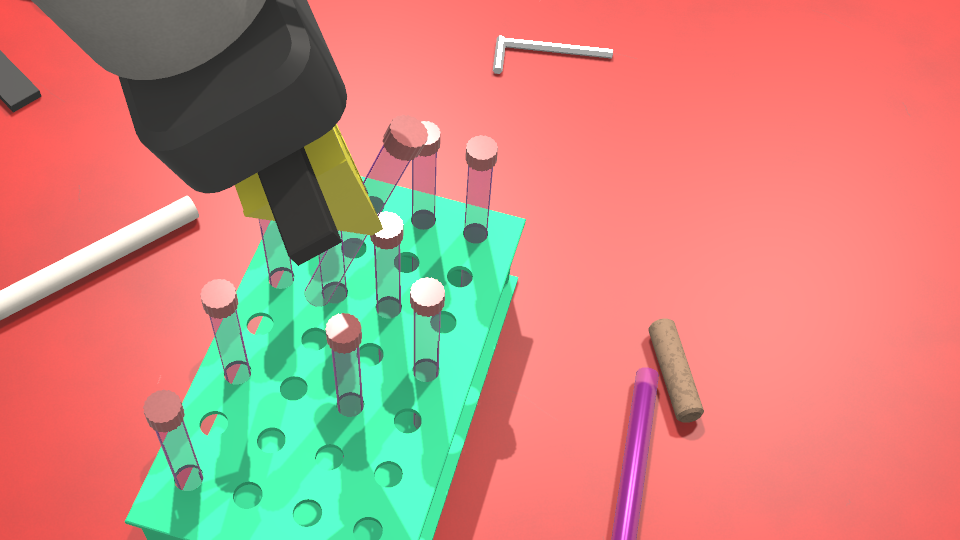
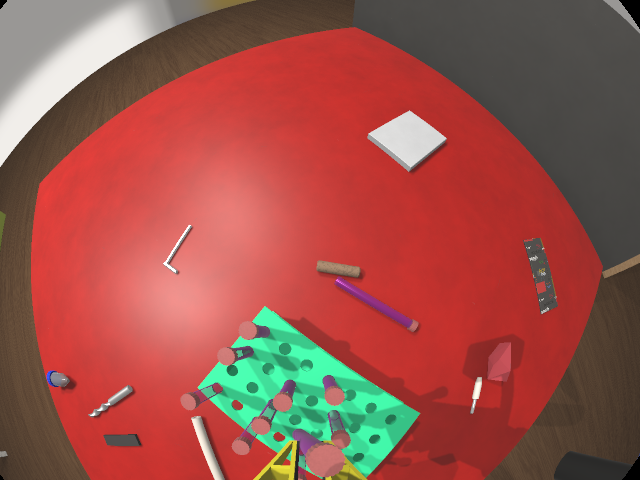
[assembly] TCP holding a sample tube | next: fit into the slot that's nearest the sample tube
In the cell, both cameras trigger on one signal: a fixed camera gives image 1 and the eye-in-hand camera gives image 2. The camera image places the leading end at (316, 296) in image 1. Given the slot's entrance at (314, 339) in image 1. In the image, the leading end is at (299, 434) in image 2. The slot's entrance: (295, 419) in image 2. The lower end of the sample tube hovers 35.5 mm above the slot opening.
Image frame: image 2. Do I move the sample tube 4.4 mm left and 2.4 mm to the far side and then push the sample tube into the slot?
No. Swing the sample tube's back end 5 degrees left and 19 degrees to the far side, pivoting on its leading end. Then make that move, and guide it straight in.
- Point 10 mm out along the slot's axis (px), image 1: (312, 325)
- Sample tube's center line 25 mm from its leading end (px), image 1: (337, 258)
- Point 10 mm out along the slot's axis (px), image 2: (294, 424)
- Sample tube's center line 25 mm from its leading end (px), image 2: (303, 438)
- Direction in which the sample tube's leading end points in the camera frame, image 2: [-0.14, 0.64, 0.76]
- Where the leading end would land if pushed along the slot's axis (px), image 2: (301, 418)
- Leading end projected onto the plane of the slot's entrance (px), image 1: (323, 348)

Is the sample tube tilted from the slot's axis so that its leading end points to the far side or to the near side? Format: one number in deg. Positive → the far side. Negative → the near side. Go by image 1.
4

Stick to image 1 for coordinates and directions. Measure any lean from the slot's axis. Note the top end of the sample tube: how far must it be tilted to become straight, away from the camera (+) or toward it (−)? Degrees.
4°

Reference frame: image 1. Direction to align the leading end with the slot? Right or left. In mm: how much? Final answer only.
2.6 mm left

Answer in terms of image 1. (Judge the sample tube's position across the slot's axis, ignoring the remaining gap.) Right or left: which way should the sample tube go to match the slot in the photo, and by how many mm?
Left, 2.6 mm
